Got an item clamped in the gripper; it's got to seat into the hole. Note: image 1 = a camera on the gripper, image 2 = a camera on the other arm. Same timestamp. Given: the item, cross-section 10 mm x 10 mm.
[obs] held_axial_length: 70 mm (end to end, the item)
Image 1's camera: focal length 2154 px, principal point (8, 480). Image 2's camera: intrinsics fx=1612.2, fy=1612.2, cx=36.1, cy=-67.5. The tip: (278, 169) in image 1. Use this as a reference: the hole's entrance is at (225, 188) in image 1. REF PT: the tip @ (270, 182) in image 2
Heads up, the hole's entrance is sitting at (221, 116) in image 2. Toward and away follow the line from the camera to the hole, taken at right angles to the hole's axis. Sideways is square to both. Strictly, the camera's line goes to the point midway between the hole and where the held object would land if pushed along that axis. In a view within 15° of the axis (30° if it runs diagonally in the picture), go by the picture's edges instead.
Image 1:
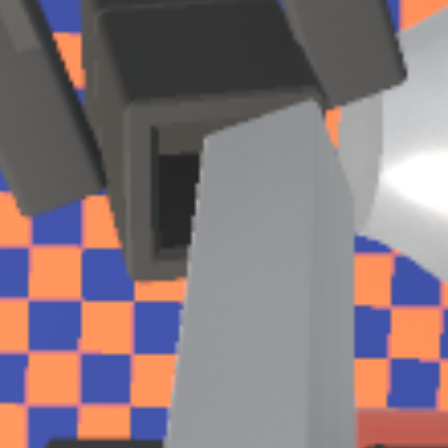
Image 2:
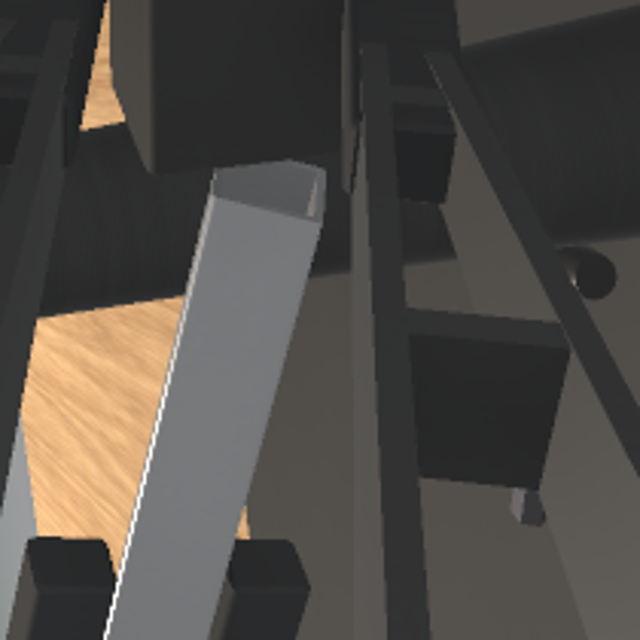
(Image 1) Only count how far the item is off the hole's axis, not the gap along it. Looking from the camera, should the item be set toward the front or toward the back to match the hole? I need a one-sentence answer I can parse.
It should be set toward the back.

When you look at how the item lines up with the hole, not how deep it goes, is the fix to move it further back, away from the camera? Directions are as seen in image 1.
Yes

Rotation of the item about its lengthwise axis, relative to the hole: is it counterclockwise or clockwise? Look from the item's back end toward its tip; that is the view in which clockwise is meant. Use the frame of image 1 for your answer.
Counterclockwise

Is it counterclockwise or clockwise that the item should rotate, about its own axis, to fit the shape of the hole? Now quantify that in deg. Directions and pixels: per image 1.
21.0° clockwise

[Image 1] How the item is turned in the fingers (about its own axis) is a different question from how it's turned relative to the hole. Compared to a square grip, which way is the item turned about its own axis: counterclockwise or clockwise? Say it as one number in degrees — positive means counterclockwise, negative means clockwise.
21.0

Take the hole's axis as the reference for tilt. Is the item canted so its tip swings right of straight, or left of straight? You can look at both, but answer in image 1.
Right

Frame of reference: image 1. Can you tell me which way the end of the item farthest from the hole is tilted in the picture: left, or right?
Left
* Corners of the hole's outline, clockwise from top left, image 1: (159, 133), (292, 122), (289, 242), (161, 252)
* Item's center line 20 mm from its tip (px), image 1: (272, 282)
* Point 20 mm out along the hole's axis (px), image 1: (267, 298)
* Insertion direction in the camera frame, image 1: [-0.08, -0.54, 0.84]
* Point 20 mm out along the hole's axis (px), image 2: (219, 295)
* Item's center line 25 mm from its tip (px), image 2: (213, 403)
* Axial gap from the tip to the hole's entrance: 5 mm
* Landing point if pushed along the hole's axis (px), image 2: (271, 133)
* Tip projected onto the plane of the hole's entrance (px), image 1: (267, 144)

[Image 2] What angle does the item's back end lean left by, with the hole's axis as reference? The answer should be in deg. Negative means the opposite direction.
11.4
